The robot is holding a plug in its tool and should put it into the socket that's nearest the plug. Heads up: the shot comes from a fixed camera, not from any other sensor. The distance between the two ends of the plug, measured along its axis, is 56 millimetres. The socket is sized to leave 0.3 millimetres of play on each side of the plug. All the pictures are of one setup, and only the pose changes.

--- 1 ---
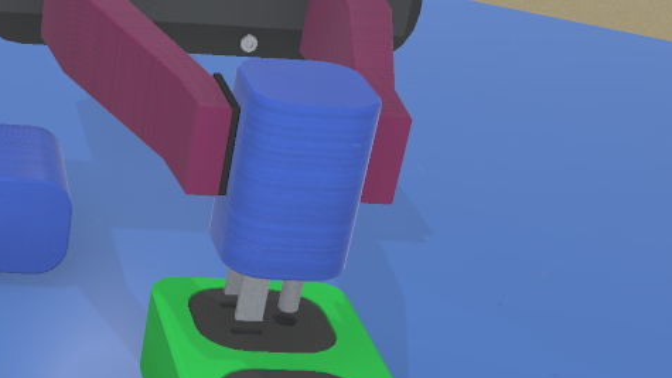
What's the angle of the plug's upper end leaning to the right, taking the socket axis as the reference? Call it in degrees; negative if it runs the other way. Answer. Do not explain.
0
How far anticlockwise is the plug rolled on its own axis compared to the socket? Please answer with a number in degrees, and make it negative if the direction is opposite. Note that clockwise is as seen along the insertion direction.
0

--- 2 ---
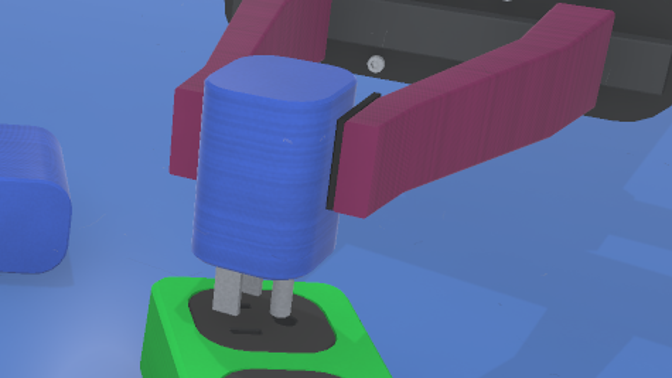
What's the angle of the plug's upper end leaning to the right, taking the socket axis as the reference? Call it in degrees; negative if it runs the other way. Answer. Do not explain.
-4
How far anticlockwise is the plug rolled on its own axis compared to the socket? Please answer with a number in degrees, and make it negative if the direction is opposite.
-37

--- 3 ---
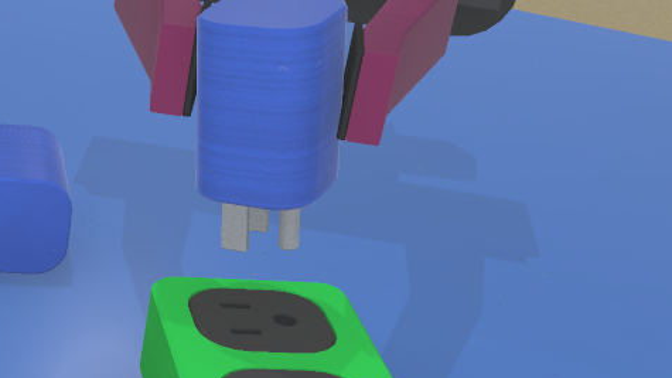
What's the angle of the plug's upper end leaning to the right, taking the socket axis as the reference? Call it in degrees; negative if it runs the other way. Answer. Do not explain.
-8
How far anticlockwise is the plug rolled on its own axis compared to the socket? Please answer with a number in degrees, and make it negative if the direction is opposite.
-34

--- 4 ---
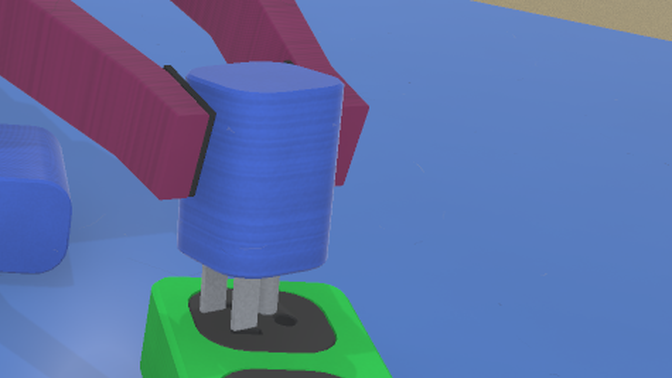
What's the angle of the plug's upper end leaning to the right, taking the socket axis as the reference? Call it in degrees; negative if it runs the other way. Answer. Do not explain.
-6
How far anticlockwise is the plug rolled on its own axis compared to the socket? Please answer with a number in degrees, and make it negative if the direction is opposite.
+22
